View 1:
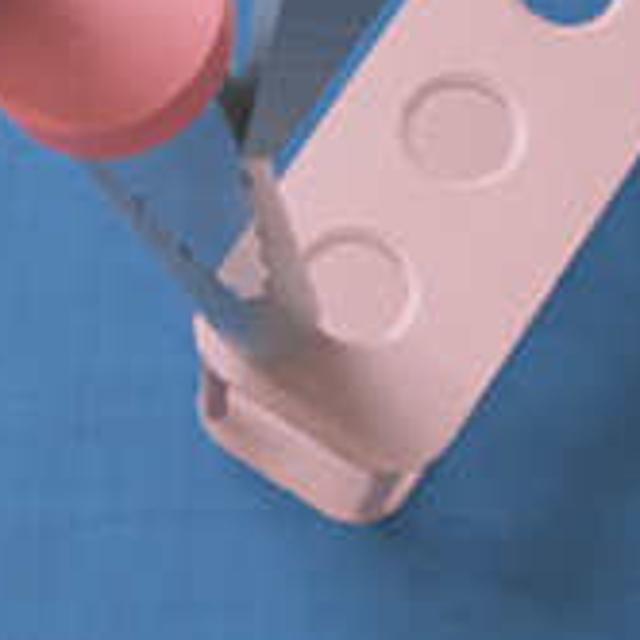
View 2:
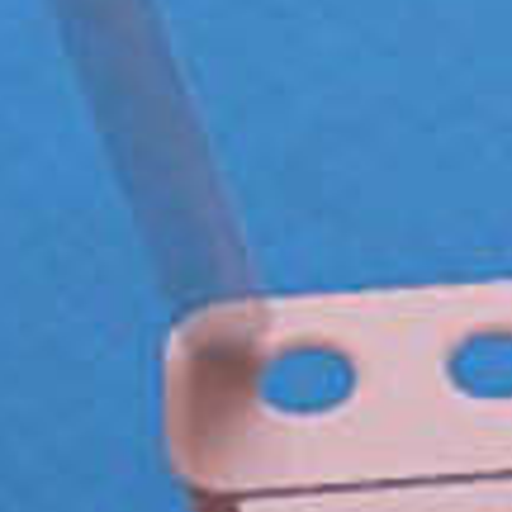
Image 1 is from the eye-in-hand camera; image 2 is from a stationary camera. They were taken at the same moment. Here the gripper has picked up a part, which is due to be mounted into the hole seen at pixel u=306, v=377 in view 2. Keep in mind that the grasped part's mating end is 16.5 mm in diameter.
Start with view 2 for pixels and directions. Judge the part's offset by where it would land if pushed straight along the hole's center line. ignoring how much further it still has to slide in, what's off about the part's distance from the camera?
it's too far
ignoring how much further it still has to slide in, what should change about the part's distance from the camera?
make it closer
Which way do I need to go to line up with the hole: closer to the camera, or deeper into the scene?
Closer to the camera.
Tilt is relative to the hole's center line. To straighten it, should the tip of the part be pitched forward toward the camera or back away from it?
The tip should be pitched back away from the camera.
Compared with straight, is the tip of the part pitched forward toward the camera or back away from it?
The tip is pitched forward toward the camera.
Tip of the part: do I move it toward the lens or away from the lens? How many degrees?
Away from the lens, 4.8°
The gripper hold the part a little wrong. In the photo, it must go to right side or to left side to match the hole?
Right side
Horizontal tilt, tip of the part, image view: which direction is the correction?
Left
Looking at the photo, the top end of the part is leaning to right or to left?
left
